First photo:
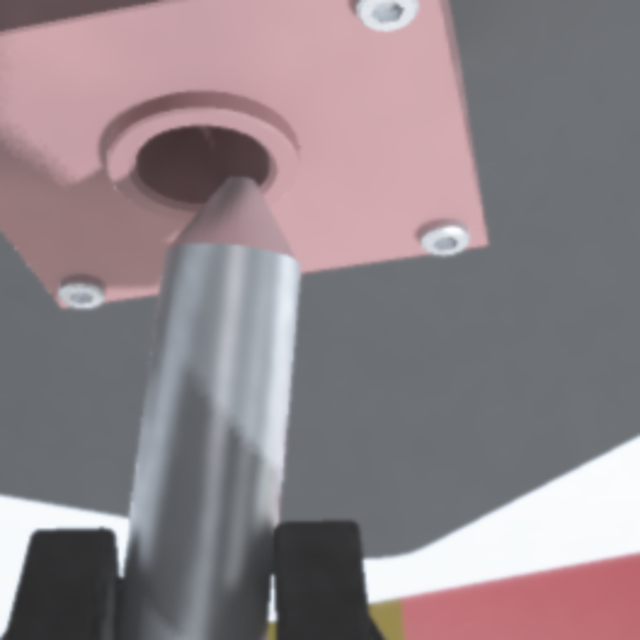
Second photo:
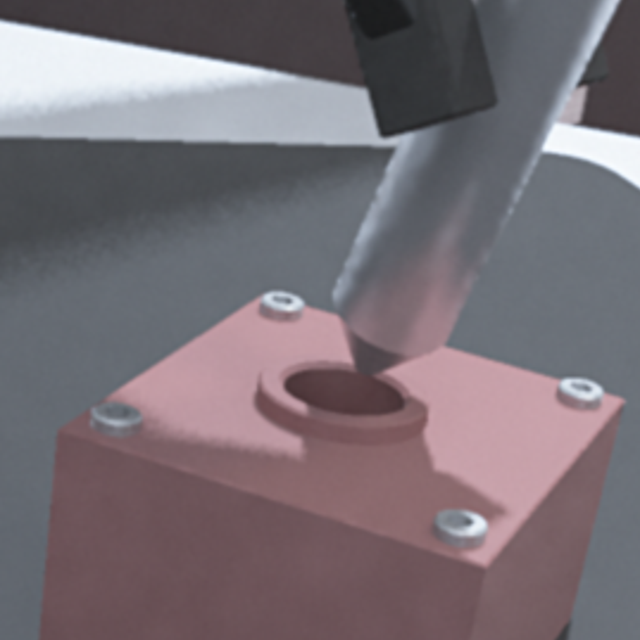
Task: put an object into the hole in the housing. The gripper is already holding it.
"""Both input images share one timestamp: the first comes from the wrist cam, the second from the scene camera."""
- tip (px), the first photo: (241,181)
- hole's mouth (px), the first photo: (203,170)
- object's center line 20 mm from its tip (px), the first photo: (223,345)
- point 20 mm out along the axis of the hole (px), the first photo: (200,314)
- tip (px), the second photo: (365,367)
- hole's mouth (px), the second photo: (345,387)
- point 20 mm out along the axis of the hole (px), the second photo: (368,246)
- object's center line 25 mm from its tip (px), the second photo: (433,223)
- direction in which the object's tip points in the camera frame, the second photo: [-0.32, 0.63, 0.71]
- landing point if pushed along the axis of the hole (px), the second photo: (363,379)
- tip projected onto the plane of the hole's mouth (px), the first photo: (241,169)

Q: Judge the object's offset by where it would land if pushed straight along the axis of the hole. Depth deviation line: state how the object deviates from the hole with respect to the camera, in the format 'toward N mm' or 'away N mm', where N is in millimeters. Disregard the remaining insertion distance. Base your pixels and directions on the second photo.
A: away 4 mm

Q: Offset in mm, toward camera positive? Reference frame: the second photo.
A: -4 mm

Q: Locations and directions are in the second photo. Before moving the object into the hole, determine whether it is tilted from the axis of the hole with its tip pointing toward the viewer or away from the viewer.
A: away

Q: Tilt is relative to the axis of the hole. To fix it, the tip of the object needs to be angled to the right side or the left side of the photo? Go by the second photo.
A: It needs to be angled to the right side.
